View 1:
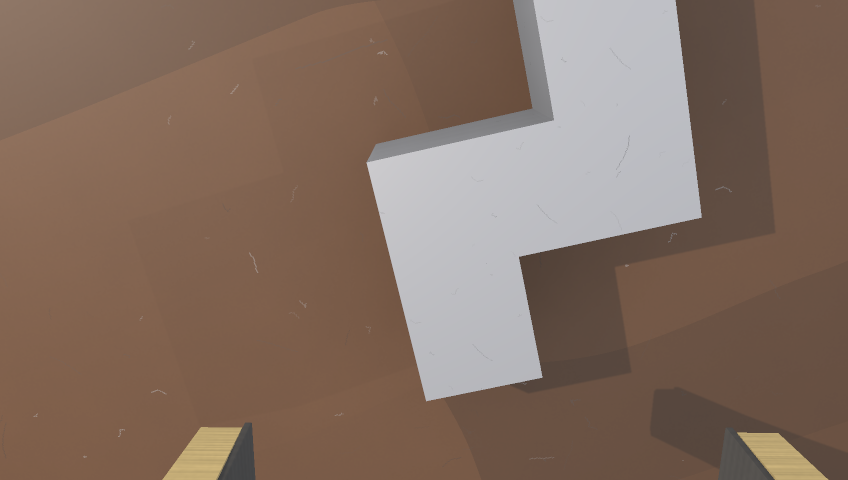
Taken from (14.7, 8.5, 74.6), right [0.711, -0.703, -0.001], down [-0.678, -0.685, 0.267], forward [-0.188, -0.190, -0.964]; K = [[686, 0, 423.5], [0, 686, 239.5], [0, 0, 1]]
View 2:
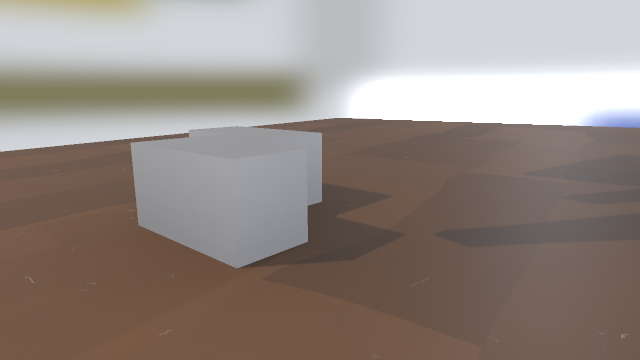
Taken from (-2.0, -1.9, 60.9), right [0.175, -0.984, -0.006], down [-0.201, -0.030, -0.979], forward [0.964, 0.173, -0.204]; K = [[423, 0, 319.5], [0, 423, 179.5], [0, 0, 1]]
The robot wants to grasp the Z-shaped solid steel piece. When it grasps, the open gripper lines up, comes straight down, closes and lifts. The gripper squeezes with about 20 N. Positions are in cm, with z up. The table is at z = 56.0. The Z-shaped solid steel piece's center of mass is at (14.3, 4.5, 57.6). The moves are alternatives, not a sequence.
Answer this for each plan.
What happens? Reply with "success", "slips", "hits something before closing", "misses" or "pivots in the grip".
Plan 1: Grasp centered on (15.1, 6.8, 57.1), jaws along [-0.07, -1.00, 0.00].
hits something before closing
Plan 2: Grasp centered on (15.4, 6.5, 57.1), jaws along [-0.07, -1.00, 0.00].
hits something before closing
